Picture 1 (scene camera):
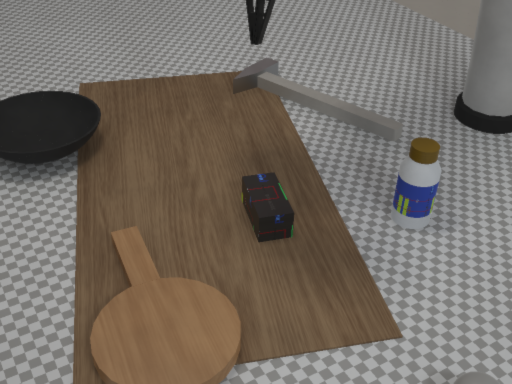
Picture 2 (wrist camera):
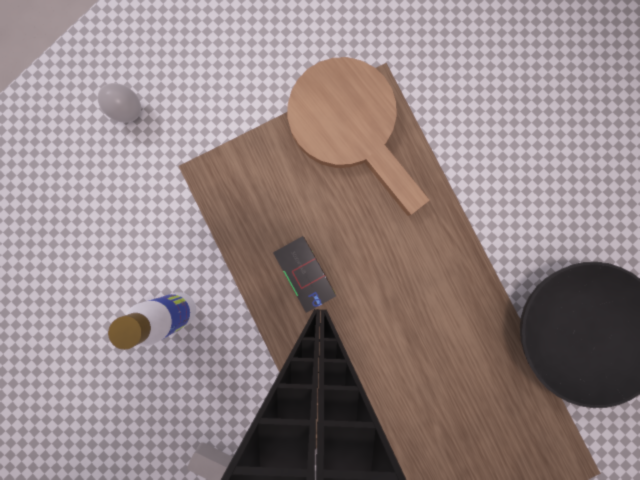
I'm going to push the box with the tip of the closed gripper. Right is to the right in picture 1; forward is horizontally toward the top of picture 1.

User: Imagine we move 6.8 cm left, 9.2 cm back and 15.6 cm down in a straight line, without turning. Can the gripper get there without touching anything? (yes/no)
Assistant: yes
